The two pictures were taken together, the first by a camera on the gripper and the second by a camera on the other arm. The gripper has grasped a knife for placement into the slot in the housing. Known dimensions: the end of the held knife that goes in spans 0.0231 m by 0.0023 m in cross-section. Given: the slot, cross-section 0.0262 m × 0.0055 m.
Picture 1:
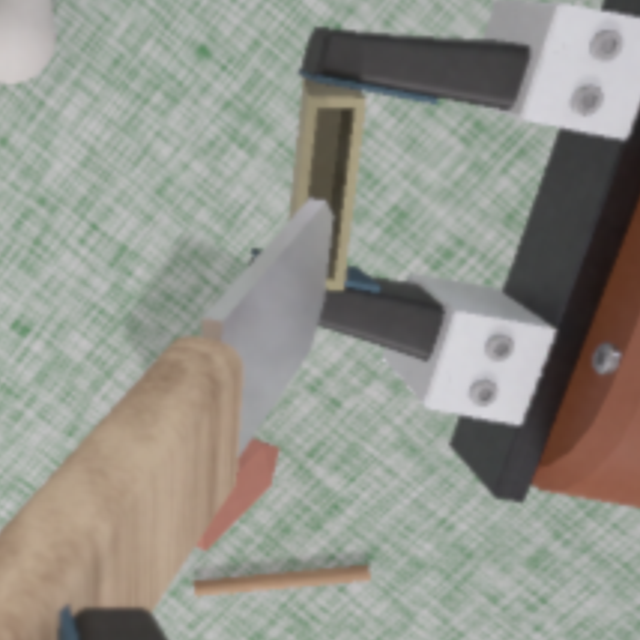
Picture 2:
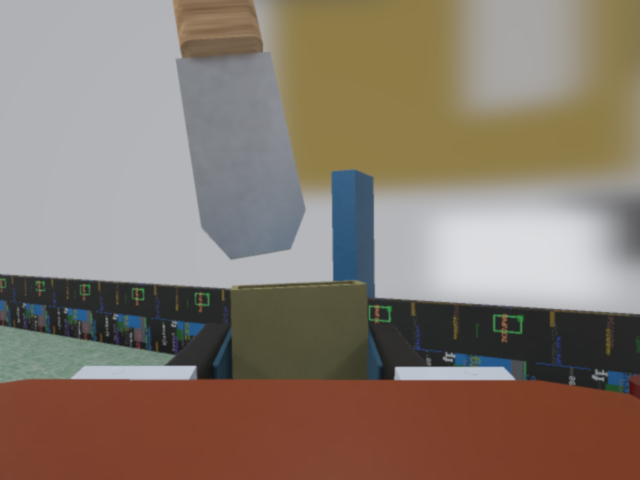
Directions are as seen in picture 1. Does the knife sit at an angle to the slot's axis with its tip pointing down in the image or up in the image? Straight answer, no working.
Up
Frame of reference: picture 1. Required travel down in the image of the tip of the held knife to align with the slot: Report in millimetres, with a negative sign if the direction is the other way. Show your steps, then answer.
Tip at (324, 257), slot at (326, 195)
Gap along the axis ≈ 7.1 mm
Pushed straight in, it lands at (322, 247)
Its miss has a component of 51.8 px down in the image
Scale that way ≈ 6.48 px/mm
Offset = 51.8 / 6.48 = 8.0 mm
=> -8.0
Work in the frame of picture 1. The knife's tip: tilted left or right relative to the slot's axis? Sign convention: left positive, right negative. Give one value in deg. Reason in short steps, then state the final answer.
Tip at (324, 257)
50 mm back along its center line: (210, 406)
If it were straight, that would be at (342, 363)
The difference has a component of 126.5 px left
At about 9.14 px/mm, that's 126.5 / 9.14 = 13.8 mm
Its rear end leans asin(13.8 / 50) = 16° that way, so its tip points right
=> -16
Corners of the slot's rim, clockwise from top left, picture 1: (317, 106), (355, 108), (334, 280), (298, 278)
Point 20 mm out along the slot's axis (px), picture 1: (332, 222)
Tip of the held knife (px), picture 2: (261, 253)
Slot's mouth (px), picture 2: (298, 284)
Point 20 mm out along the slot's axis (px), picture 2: (296, 194)
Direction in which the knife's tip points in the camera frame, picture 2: [0.21, 0.95, -0.24]
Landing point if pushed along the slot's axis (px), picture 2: (262, 286)
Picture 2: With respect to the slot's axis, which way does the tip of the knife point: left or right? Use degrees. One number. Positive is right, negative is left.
+10
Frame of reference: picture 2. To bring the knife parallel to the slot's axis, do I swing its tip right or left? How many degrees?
Left, 10 degrees
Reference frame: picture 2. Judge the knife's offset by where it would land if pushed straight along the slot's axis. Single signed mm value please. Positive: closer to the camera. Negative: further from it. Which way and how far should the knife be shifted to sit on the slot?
-1.1
